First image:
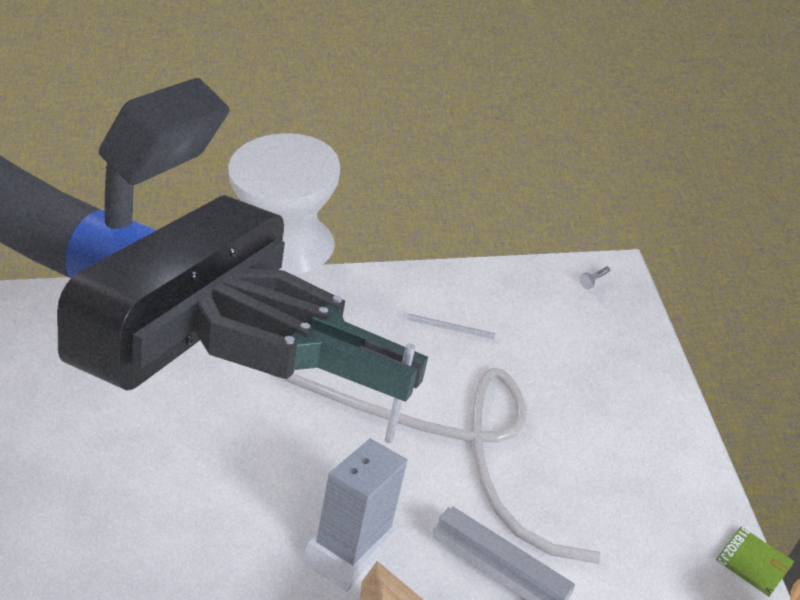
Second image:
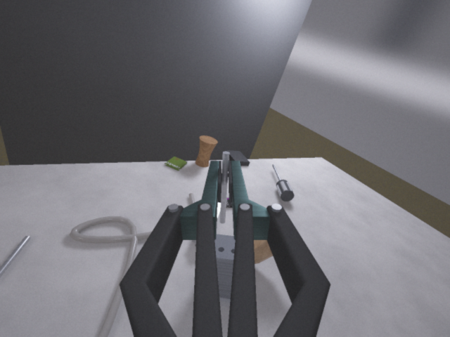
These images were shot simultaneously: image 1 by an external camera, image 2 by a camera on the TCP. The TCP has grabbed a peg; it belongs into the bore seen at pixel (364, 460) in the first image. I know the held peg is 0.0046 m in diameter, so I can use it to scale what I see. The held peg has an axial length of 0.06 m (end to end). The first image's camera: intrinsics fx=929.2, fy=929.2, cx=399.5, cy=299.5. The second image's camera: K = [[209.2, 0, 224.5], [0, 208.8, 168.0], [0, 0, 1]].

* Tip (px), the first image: [388, 440]
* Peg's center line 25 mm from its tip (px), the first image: [397, 402]
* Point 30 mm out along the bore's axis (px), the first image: [374, 415]
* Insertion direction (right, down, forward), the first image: [-0.18, 0.84, 0.51]
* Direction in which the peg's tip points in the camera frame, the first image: [-0.18, 0.82, 0.54]
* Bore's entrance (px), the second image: [221, 249]
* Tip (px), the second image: [222, 221]
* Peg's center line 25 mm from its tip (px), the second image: [223, 195]
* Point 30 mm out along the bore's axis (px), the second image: [221, 220]
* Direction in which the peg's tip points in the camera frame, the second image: [-0.05, 0.90, 0.44]
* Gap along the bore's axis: 20 mm
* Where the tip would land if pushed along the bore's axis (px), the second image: [222, 239]
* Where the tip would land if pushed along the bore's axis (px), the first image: [382, 469]
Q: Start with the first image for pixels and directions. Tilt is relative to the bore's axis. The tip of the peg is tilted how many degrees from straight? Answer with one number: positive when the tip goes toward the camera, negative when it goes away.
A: -2°
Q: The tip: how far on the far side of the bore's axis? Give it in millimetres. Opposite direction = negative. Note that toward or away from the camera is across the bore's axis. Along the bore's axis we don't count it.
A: -4
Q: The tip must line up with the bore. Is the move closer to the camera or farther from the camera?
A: Farther
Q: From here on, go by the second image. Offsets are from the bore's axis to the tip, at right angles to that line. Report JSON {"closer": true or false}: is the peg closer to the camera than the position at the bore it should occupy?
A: {"closer": false}
